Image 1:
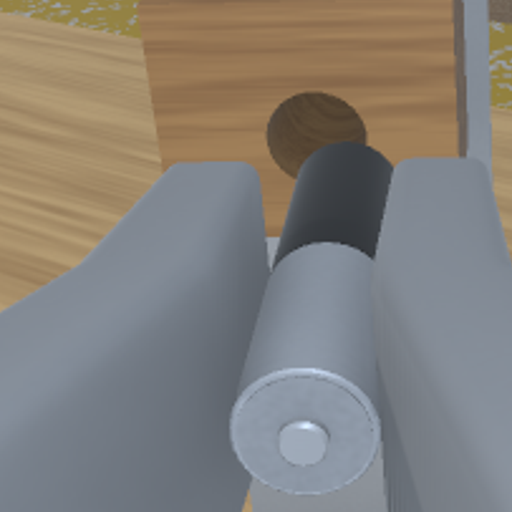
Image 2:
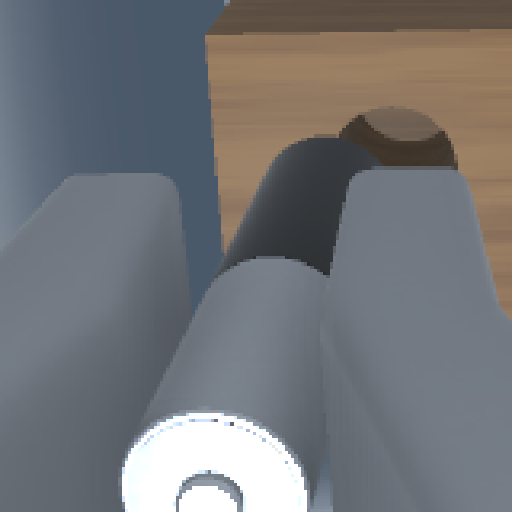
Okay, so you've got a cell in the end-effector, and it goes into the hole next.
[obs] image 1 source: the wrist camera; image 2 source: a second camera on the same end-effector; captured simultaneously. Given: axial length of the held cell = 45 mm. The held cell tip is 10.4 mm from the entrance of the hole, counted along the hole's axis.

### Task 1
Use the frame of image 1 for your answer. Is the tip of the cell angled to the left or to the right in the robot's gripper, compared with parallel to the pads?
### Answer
Left

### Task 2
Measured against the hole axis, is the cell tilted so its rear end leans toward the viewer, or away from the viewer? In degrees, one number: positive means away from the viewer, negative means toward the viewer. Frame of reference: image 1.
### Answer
-3

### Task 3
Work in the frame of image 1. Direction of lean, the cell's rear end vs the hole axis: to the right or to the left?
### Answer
Right

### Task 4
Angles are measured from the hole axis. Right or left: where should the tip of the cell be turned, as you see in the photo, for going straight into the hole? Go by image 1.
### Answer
right
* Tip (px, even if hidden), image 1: (348, 188)
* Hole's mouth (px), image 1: (317, 139)
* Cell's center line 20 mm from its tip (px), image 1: (332, 278)
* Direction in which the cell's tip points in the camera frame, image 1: [-0.02, -0.42, 0.91]
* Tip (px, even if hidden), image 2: (328, 196)
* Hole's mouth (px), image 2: (393, 168)
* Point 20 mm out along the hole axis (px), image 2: (377, 251)
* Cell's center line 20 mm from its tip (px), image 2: (286, 305)
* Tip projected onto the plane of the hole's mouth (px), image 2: (340, 157)
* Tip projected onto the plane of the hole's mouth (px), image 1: (359, 147)
